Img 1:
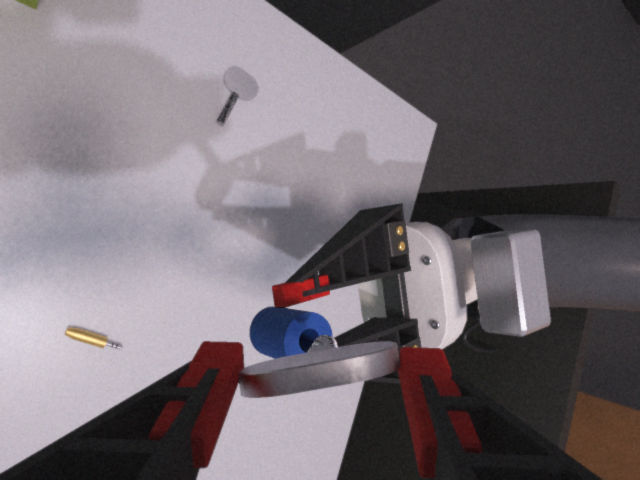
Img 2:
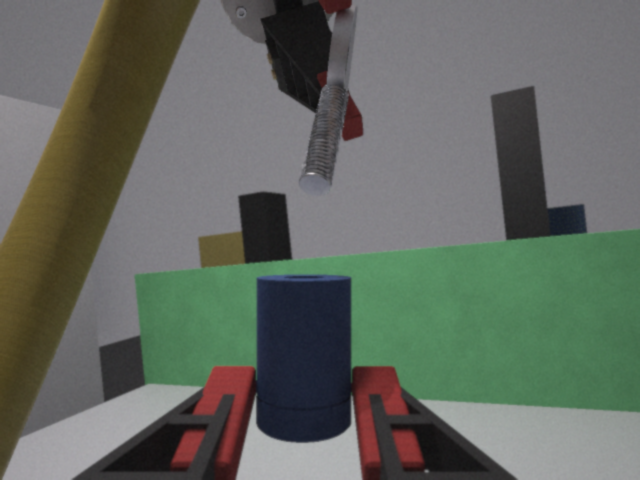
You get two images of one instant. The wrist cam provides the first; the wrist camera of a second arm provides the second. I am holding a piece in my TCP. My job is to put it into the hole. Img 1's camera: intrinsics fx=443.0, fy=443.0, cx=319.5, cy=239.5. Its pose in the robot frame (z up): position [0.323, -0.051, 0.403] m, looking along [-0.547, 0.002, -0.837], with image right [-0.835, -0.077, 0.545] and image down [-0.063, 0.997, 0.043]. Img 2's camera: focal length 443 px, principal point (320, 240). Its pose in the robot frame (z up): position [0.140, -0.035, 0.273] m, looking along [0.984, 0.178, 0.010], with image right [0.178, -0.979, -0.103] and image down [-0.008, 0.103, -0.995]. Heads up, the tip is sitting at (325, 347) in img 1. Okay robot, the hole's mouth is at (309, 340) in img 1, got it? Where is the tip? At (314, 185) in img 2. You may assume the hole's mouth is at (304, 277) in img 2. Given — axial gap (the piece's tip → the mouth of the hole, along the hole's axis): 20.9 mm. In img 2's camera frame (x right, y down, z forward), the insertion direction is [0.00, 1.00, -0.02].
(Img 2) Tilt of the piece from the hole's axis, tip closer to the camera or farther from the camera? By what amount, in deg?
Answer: Closer, 33°
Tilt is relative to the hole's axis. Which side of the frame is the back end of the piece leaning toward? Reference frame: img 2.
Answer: Right
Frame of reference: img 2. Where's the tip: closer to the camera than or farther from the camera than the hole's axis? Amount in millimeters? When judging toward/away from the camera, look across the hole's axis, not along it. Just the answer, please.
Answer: Farther, 6 mm
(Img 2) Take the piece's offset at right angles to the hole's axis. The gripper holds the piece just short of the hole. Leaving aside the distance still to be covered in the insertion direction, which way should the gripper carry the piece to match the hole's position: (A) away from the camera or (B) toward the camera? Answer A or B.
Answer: B
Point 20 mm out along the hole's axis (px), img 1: (340, 348)
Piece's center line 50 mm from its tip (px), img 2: (342, 59)
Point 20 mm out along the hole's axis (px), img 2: (304, 186)
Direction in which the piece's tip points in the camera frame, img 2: [-0.16, 0.82, -0.56]
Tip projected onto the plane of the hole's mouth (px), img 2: (314, 275)
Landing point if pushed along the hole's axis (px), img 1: (293, 338)
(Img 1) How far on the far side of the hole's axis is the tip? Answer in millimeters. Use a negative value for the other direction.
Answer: -7
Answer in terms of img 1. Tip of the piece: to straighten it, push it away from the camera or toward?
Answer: Toward
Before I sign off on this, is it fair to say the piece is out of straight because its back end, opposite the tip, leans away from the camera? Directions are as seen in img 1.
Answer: No
